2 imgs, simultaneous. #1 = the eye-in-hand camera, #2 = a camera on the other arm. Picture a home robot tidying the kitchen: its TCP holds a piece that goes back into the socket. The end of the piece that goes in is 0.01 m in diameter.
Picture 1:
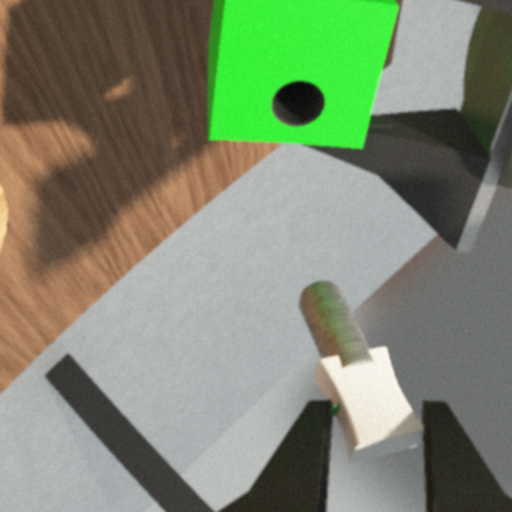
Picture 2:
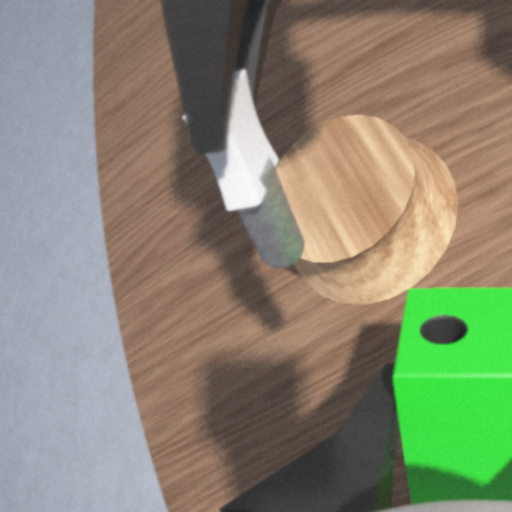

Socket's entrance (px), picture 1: [298, 103]
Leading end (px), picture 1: [317, 293]
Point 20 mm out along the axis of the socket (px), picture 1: [308, 151]
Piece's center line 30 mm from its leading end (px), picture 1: [368, 404]
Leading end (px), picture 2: [285, 255]
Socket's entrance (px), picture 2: [443, 329]
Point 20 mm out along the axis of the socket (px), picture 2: [440, 257]
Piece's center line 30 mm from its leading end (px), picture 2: [234, 138]
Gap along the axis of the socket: 25 mm
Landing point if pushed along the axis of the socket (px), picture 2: [306, 347]
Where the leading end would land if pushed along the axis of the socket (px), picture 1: [304, 222]

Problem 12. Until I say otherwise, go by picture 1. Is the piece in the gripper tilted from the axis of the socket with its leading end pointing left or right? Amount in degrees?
Left, 11.1 degrees

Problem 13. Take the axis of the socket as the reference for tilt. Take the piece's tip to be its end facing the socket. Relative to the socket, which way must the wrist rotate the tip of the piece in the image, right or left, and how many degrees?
Right, 11.1 degrees

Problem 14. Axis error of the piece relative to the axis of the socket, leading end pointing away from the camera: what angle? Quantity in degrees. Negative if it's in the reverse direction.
-9.3

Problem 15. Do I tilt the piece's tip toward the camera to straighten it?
No.

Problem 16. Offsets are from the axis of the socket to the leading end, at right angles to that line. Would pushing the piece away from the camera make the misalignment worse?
Yes

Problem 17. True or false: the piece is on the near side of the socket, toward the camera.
False

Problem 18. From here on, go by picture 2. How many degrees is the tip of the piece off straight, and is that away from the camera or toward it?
12.0°, away from the camera

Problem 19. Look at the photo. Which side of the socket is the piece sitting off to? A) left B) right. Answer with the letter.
A

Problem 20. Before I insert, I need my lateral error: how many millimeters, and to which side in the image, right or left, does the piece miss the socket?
33 mm, left
